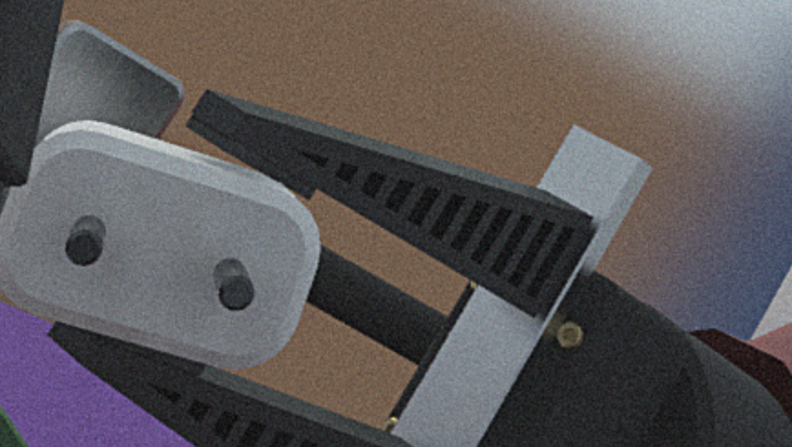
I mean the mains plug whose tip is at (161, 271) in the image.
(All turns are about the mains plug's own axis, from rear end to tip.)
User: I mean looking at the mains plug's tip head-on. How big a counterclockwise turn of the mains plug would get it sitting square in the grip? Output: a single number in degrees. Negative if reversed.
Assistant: -13
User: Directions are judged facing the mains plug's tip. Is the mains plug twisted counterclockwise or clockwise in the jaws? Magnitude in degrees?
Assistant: Counterclockwise, 13°
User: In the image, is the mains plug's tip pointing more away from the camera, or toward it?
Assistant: Toward
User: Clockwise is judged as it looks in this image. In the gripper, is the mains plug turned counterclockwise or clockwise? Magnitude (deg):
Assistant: Counterclockwise, 13°
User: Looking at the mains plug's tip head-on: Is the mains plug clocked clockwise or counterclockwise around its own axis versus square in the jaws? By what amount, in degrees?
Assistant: Counterclockwise, 13°
